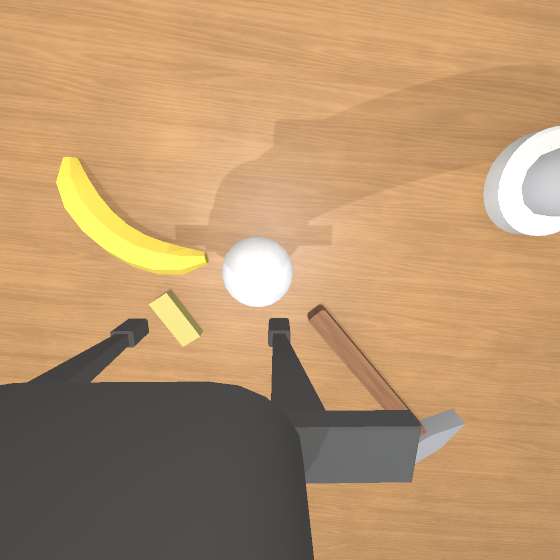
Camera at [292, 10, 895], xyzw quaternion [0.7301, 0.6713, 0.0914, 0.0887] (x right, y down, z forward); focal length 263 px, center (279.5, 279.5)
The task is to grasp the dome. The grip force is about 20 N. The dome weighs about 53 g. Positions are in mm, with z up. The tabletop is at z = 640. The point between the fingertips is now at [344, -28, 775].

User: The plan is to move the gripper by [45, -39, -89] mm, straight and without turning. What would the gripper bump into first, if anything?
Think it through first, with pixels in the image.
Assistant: Path of the gripper's tip: [209, 325] to [197, 333]
Height above the table: 135 mm to 46 mm
Nothing is in the way.
Answer: Nothing
